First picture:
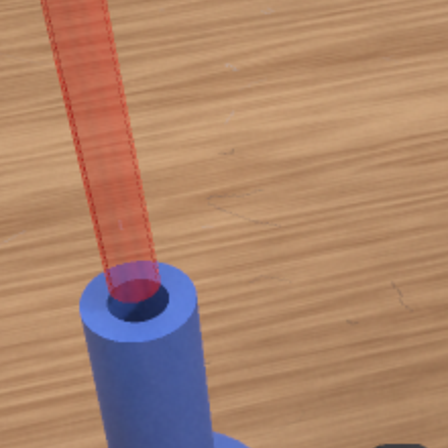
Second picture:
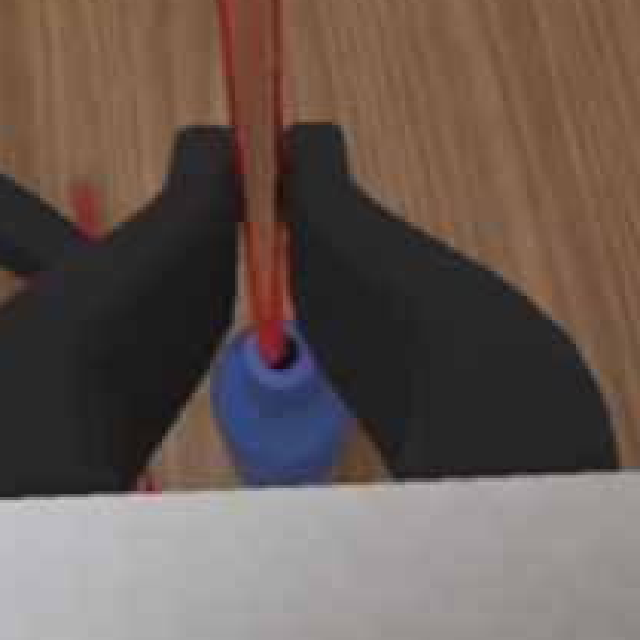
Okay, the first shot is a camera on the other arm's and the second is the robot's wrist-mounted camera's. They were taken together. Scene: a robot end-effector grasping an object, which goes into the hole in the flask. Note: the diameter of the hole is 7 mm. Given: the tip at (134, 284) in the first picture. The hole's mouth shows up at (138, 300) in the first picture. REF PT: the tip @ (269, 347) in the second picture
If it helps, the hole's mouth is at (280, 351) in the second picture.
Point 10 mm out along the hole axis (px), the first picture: (127, 232)
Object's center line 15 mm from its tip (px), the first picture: (110, 175)
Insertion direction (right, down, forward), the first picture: [0.04, 0.70, 0.71]
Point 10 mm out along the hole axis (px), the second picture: (280, 340)
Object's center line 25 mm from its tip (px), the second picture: (267, 311)
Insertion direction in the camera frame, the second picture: [-0.02, 0.45, 0.89]
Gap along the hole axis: 0.4 cm
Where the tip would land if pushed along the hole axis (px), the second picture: (269, 352)
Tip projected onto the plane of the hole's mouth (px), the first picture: (138, 312)

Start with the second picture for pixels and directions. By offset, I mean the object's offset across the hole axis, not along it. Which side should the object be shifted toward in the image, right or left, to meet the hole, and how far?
Right, 2 mm

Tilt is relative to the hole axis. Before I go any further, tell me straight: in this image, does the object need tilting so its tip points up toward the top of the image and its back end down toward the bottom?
Yes

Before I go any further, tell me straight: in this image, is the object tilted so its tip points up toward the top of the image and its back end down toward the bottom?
No

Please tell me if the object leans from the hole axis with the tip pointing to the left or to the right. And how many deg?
0.0°
